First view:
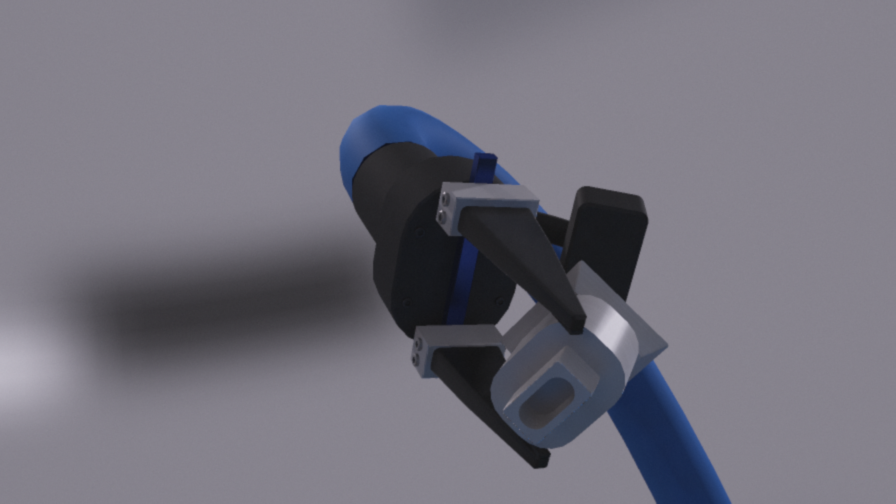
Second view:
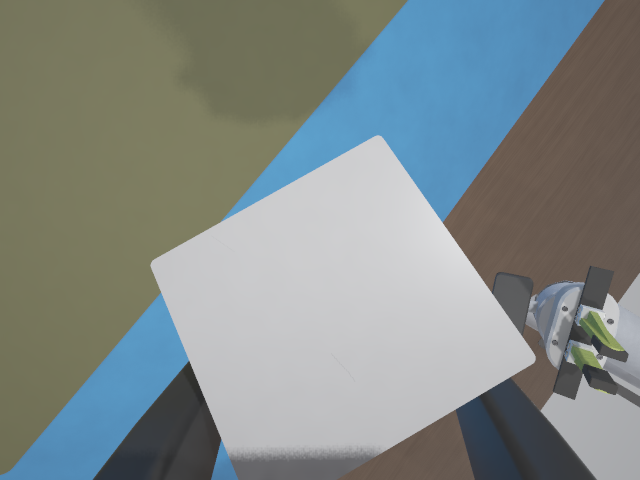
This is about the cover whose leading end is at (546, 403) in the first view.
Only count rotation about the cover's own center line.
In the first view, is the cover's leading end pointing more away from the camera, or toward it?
toward

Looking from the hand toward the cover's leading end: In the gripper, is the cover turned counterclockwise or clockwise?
counterclockwise
